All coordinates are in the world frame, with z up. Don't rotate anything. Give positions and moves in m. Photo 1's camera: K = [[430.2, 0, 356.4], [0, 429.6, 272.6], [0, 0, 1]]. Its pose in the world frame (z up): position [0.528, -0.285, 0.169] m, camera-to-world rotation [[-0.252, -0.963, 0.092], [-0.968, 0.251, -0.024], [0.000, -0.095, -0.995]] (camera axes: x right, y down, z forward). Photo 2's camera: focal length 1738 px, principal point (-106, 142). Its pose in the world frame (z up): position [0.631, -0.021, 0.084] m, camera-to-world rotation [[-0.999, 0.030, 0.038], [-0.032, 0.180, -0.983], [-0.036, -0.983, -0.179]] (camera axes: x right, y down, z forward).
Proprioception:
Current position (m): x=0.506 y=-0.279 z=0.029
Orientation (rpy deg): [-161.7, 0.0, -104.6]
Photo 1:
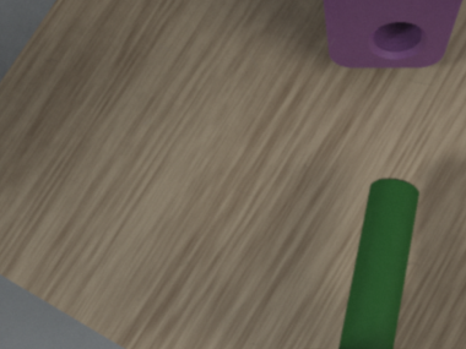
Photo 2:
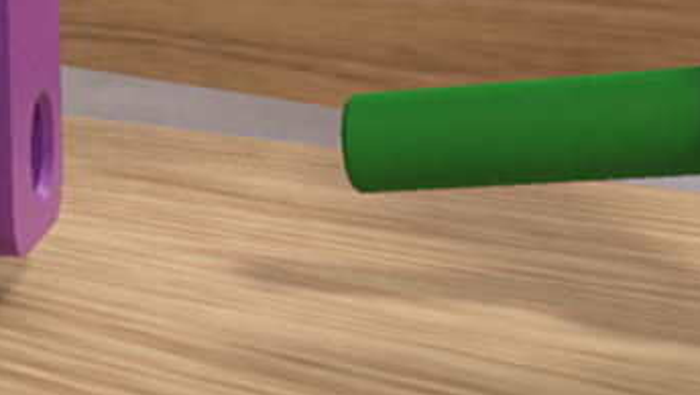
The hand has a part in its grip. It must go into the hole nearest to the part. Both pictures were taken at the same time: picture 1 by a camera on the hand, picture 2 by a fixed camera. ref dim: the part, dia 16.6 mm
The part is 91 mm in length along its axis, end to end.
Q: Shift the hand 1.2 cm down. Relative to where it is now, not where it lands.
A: x=0.000 y=0.000 z=-0.012
